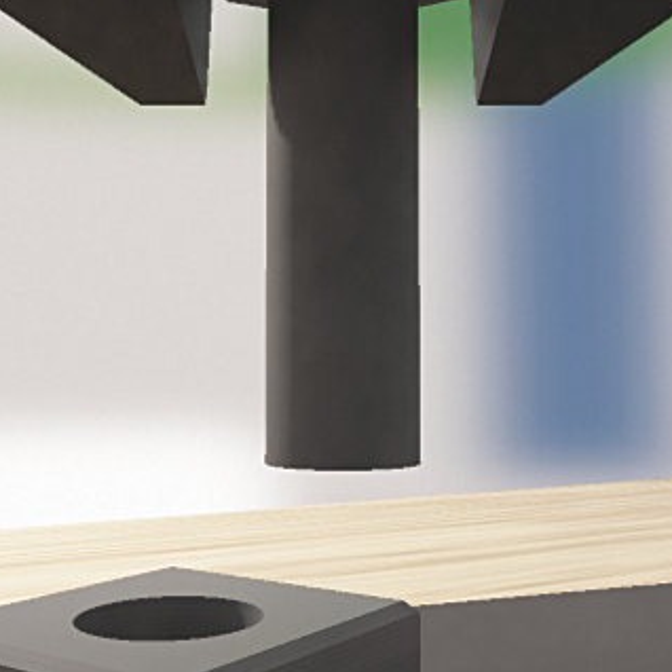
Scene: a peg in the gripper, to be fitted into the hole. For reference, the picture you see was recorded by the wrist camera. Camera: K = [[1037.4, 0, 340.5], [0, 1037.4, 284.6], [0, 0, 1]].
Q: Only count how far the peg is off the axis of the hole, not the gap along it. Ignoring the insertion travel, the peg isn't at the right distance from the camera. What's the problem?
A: It's too far from the camera.
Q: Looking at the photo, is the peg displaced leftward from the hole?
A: No
